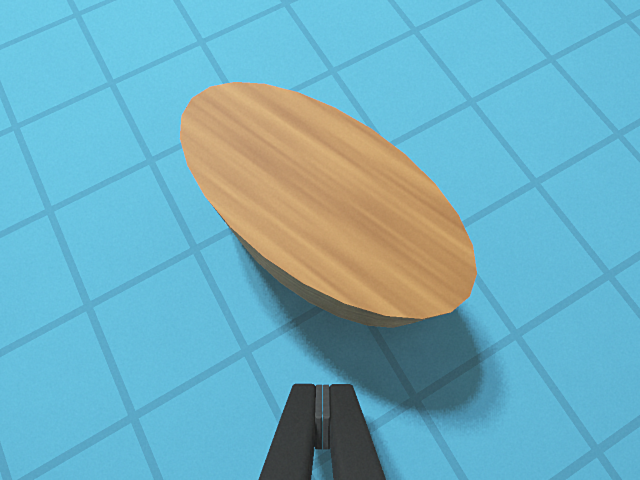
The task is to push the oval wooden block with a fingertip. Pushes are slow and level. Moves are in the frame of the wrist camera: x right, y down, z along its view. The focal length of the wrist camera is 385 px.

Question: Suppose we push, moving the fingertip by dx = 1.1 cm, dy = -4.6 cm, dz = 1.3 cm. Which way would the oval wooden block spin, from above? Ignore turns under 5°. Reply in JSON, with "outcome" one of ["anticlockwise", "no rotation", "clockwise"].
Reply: {"outcome": "anticlockwise"}

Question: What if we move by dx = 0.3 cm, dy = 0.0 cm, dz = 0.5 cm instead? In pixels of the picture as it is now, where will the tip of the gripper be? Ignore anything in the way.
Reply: (330, 391)

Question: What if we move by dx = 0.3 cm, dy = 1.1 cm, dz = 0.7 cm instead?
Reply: (331, 423)

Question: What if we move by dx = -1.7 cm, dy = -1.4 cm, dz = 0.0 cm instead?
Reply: (264, 353)
